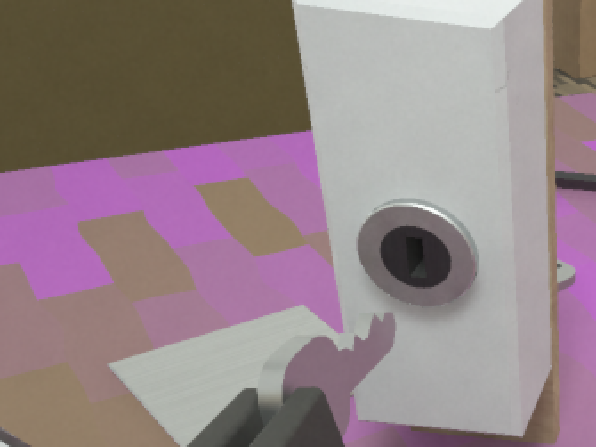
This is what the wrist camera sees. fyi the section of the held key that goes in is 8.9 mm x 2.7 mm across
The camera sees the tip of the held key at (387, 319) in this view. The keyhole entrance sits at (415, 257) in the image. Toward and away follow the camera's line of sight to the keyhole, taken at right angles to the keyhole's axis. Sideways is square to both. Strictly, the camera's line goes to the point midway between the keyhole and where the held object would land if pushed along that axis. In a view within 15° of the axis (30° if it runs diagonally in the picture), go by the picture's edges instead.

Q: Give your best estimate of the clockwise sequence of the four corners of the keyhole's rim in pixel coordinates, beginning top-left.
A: (405, 236), (422, 238), (426, 278), (409, 276)
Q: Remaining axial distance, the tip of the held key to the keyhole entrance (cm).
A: 2.51 cm
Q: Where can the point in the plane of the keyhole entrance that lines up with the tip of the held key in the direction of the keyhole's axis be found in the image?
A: (431, 259)
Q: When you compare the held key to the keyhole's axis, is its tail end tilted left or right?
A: Left
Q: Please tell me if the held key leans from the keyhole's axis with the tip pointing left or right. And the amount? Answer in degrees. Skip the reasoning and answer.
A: Right, 5°
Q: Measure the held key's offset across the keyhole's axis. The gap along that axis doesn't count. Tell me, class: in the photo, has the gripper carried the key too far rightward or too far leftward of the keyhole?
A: It has carried it too far rightward.
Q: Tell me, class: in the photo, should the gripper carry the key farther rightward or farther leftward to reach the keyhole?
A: It should carry it farther leftward.
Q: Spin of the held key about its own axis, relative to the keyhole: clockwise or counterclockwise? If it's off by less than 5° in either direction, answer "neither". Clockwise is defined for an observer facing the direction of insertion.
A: Counterclockwise
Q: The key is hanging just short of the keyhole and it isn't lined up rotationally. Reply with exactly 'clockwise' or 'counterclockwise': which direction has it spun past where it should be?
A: counterclockwise
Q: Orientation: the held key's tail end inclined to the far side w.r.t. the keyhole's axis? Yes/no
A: No
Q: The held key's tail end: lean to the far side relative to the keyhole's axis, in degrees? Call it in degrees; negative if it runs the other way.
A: -4
